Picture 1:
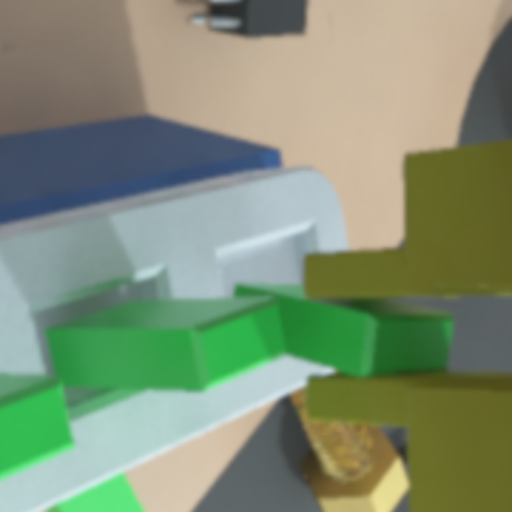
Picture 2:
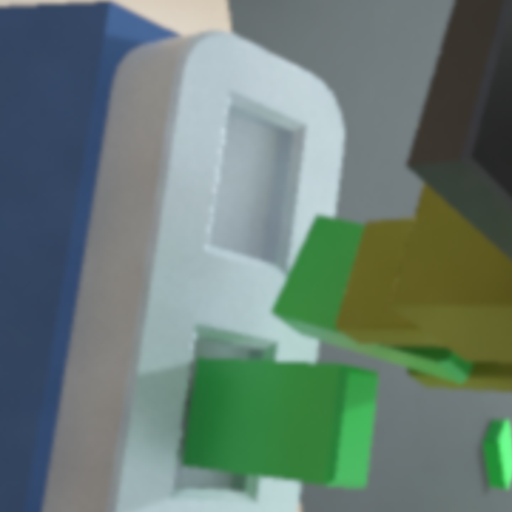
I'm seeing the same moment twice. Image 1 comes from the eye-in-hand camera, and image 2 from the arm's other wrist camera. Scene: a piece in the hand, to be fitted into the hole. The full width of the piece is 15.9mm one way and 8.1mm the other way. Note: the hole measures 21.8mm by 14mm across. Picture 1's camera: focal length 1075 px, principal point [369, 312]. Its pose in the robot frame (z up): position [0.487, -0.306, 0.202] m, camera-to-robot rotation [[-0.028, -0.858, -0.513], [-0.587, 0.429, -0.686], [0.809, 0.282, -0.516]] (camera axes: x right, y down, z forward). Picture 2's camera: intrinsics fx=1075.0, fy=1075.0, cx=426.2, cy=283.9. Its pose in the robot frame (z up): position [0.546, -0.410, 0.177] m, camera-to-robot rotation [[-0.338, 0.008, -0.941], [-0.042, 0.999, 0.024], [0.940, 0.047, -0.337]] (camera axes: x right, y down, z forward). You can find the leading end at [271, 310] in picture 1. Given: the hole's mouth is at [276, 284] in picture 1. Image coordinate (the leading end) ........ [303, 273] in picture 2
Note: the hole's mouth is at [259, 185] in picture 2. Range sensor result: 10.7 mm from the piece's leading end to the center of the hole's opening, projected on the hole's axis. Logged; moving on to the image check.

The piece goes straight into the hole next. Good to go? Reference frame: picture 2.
Not yet. Swing the piece's back end 13.2° up in the image and 3.6° closer to the camera, pivoting on its leading end. Roll it 13.8° counterclockwise, as seen from its back end. Shift the piece 13.4 mm up in the image and 2.9 mm farther from the camera. Then guide it straight in.
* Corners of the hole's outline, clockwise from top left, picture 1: [223, 256], [310, 229], [324, 309], [239, 343]
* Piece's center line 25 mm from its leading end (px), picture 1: [387, 339]
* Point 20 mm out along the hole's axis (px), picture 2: [359, 175]
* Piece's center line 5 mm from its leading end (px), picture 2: [330, 280]
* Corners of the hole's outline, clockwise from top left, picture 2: [235, 101], [299, 130], [281, 264], [214, 244]
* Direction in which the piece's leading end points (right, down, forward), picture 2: [-0.83, -0.21, 0.52]
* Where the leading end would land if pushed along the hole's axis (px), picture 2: [251, 274]
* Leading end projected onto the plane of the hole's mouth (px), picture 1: [220, 311]
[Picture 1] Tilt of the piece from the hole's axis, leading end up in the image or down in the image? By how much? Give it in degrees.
Up, 9.4°
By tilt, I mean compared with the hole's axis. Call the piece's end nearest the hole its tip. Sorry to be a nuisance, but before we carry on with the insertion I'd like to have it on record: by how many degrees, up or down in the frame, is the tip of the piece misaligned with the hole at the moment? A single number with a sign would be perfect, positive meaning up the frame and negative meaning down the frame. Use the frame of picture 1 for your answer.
+9.4°
